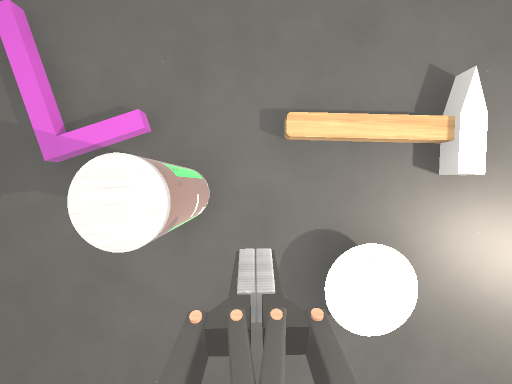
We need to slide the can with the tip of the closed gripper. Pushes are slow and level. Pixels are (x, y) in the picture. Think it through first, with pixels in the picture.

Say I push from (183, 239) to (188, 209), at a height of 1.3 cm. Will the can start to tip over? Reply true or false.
Center of mass: (161, 196)
The push is 1.3 cm up, and the edge of the base is 2.6 cm past the center of mass.
Tipping takes table friction over about 2.0, and most tables have less.
Answer: false
